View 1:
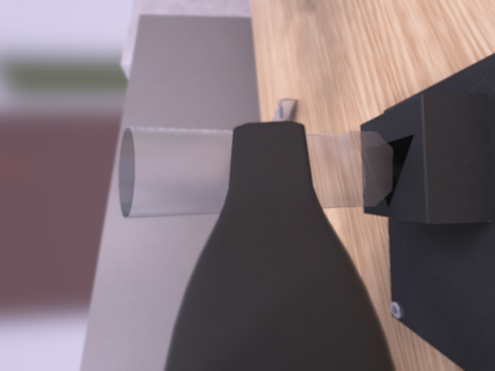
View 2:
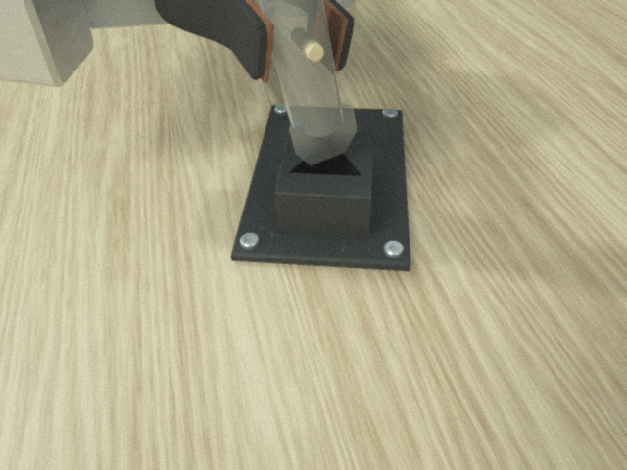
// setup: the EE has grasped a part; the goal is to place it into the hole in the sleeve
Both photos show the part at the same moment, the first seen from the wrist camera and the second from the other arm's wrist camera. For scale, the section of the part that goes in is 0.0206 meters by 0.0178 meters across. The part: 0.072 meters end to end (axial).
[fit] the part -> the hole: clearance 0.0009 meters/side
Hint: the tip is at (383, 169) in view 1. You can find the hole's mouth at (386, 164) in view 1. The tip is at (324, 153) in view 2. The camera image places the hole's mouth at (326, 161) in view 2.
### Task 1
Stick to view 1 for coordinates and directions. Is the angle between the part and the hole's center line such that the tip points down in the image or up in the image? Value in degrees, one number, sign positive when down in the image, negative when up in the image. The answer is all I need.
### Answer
+1

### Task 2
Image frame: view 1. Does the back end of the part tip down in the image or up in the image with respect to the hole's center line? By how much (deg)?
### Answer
1° up

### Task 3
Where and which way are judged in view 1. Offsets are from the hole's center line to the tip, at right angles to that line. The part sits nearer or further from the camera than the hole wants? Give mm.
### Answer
Nearer, 1.1 mm.

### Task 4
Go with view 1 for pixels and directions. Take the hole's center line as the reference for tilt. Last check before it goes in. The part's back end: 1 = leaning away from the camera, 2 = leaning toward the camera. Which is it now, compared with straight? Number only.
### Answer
2

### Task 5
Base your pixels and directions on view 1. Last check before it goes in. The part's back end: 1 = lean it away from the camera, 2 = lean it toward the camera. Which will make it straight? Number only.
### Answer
1

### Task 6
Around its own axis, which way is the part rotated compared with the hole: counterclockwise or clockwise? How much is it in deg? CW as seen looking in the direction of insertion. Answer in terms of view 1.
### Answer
26° counterclockwise

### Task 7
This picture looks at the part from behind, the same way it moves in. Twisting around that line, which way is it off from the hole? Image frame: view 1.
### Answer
Counterclockwise.
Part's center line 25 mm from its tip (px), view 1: (310, 170)
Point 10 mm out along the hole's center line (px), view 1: (356, 165)
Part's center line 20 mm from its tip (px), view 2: (312, 99)
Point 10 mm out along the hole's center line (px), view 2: (326, 135)
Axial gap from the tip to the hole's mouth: 2.0 mm
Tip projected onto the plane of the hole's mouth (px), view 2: (324, 158)
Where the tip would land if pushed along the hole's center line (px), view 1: (389, 169)
